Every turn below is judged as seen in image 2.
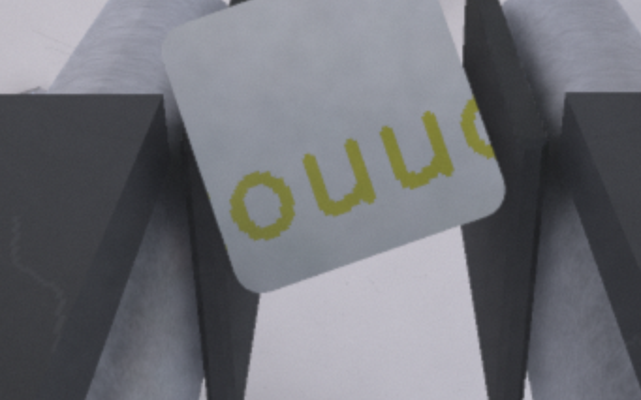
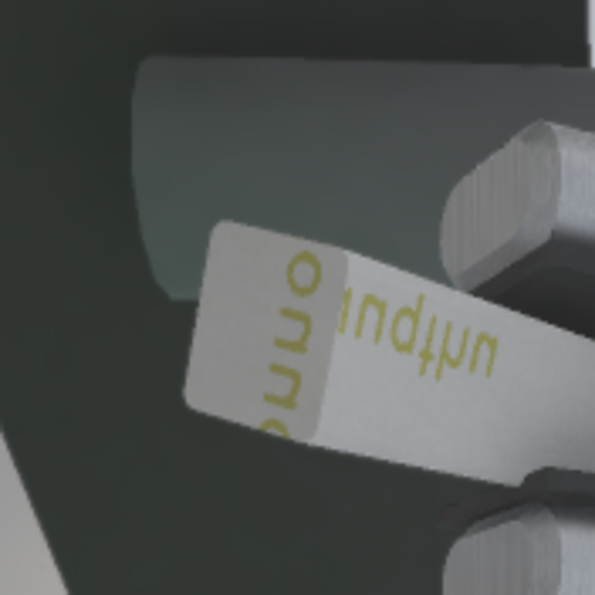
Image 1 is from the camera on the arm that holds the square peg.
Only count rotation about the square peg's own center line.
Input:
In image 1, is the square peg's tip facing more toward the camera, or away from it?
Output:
Away

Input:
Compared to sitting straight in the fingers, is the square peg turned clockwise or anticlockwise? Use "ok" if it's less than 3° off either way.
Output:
Clockwise
